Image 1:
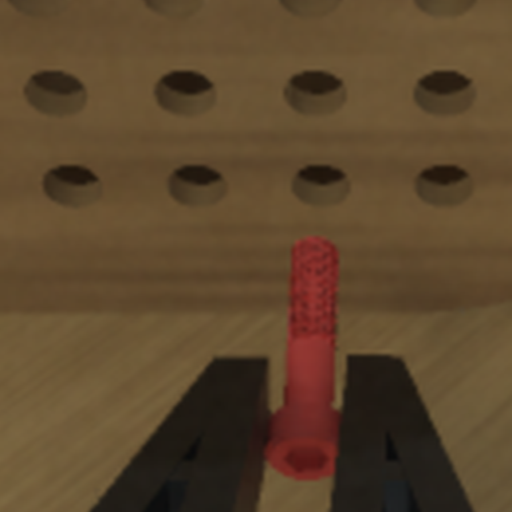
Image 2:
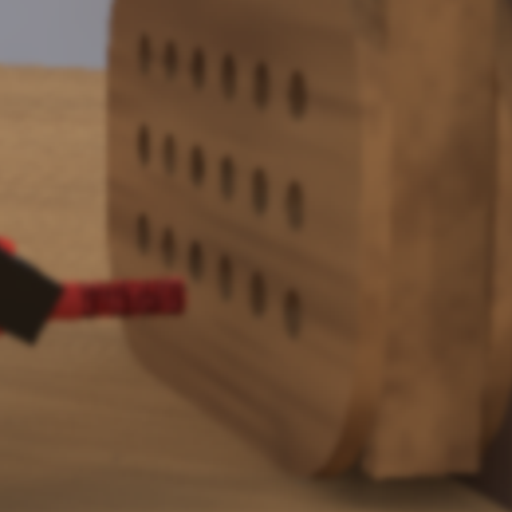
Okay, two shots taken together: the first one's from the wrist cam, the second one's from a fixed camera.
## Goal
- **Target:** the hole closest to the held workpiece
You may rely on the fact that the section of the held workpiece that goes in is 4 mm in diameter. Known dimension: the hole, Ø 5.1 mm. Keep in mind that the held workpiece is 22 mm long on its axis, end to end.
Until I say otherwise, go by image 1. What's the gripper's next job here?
It's lined up and straight, so slide it straight in.
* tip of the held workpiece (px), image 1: (315, 251)
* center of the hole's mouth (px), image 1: (320, 186)
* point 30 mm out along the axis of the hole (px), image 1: (308, 465)
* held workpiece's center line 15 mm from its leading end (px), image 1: (309, 391)
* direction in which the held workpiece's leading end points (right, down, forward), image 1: [-0.02, -0.75, 0.66]
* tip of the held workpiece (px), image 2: (181, 296)
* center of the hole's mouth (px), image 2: (257, 295)
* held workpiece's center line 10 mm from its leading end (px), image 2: (84, 300)
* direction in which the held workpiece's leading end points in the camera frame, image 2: [0.97, -0.04, 0.25]
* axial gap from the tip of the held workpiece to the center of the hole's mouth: 7.9 mm
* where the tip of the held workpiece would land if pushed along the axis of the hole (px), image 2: (257, 293)
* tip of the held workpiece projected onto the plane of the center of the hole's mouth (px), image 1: (318, 184)
